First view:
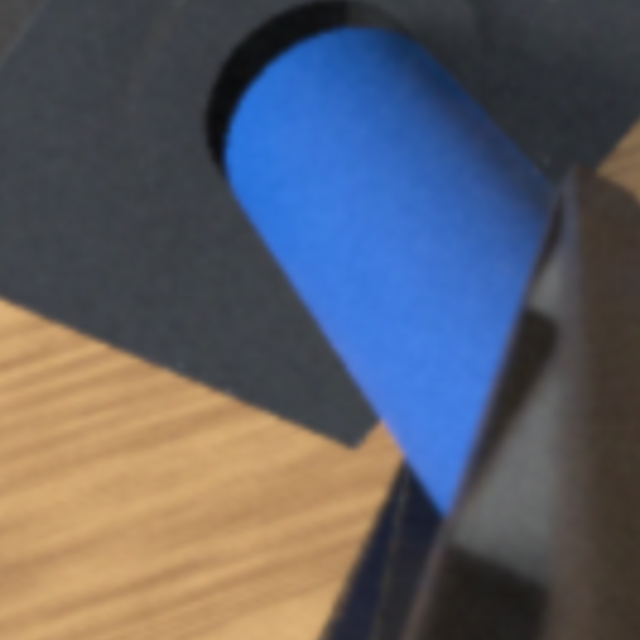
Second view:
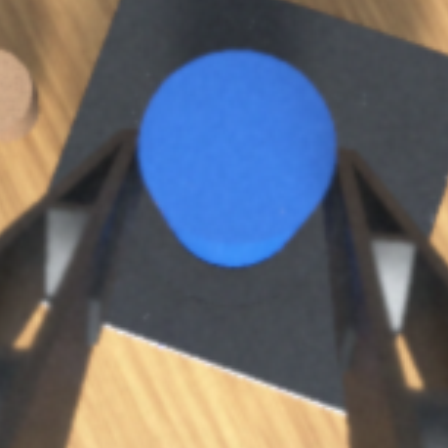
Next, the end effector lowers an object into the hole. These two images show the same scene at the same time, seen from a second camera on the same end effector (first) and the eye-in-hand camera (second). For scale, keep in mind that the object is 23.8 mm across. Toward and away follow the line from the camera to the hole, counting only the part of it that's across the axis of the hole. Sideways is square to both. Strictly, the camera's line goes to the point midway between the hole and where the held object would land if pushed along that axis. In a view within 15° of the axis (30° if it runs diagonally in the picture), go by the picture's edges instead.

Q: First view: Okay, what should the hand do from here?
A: It's lined up and straight, so push it straight in.
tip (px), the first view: x=342, y=138
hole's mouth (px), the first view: x=318, y=107
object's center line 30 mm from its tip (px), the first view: x=475, y=308
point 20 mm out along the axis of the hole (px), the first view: x=398, y=210
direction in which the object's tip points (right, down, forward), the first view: [-0.42, -0.58, 0.70]
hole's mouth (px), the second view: x=233, y=201
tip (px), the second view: x=233, y=197
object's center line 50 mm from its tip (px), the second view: x=237, y=147
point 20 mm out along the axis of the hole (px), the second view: x=234, y=186
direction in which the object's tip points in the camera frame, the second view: [0.03, 0.15, 0.99]
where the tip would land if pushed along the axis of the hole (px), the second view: x=233, y=201
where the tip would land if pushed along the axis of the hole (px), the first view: x=318, y=108
